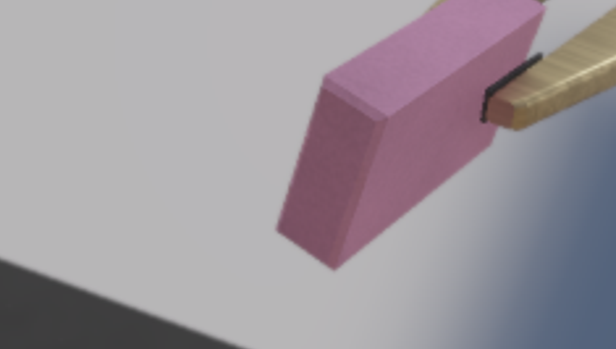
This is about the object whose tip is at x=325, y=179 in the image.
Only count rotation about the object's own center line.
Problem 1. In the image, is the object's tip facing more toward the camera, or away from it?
Toward

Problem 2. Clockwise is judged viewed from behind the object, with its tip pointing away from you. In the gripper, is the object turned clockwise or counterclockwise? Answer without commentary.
Counterclockwise

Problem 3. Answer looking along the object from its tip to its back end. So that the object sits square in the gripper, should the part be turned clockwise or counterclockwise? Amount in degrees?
Counterclockwise, 12 degrees

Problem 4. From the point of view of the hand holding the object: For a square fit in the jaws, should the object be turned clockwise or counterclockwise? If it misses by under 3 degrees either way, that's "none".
Clockwise
